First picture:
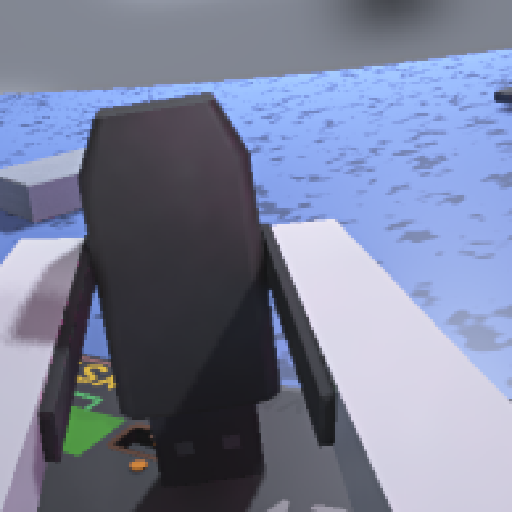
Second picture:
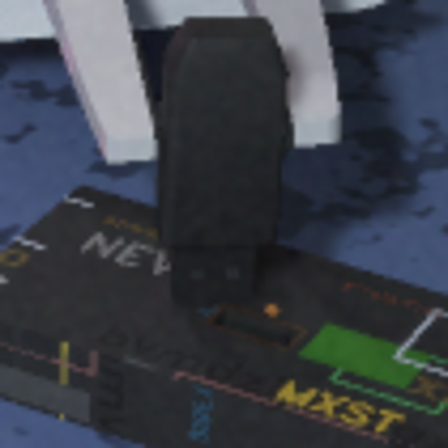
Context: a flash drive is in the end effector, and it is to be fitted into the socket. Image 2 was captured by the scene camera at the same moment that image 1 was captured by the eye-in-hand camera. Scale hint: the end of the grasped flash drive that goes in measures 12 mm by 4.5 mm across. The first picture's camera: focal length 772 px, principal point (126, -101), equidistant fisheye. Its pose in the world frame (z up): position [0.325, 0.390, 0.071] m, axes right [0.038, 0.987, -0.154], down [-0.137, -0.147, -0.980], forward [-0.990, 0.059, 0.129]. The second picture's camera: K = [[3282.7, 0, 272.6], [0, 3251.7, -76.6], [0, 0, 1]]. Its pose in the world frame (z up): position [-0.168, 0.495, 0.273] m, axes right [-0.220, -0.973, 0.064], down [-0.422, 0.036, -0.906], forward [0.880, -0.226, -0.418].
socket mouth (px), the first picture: (164, 445)
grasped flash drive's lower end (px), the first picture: (213, 472)
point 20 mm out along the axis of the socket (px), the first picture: (140, 312)
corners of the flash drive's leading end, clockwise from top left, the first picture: (162, 468), (262, 454), (266, 474), (161, 489)
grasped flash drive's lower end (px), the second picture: (210, 298)
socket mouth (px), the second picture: (255, 327)
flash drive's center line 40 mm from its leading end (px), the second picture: (226, 65)
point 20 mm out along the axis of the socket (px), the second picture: (264, 211)
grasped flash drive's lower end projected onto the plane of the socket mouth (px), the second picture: (210, 299)
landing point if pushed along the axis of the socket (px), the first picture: (213, 473)
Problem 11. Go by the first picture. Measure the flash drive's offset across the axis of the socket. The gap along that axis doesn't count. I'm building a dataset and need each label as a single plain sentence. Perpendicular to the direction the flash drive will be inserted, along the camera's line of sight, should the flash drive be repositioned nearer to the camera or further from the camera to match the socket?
It should be repositioned further from the camera.
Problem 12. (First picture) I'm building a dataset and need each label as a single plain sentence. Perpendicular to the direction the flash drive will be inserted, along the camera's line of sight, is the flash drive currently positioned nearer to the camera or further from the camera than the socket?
It is positioned nearer to the camera.
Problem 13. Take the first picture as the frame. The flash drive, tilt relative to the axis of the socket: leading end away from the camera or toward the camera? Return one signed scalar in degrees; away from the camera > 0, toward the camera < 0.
0
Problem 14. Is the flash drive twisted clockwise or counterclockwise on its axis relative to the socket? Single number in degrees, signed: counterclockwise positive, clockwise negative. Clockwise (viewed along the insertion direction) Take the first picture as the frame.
+34
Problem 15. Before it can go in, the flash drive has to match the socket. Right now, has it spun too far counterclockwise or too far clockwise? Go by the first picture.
counterclockwise
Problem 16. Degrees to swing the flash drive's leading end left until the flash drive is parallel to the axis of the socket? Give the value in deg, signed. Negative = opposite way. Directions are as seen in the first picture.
0
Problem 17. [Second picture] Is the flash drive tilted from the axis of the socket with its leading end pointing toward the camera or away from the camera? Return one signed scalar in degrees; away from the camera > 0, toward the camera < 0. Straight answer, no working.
0
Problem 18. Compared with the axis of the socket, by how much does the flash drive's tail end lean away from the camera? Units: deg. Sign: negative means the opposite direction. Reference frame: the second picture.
0
